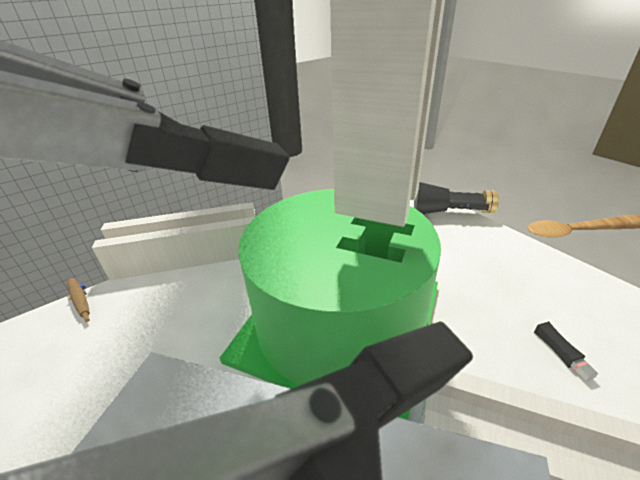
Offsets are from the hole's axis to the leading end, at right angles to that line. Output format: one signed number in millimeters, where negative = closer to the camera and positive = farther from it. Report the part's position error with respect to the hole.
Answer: -5.4
